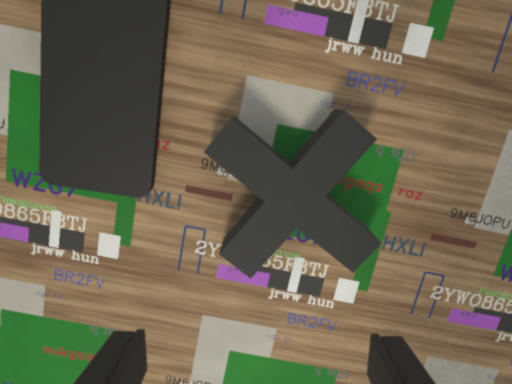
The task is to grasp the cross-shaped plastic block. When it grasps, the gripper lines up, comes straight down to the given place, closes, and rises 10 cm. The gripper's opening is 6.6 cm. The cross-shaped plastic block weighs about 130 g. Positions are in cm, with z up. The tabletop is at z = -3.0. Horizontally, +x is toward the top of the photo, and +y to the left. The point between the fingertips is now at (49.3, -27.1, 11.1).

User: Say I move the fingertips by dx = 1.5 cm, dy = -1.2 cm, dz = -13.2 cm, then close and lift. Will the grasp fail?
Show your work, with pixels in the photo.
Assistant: Open fingertips: (226, 193) and (330, 195)
Their height above the table: 0.9 cm
Way in: a finger hits the cross-shaped plastic block at (336, 205).
Answer: Yes.
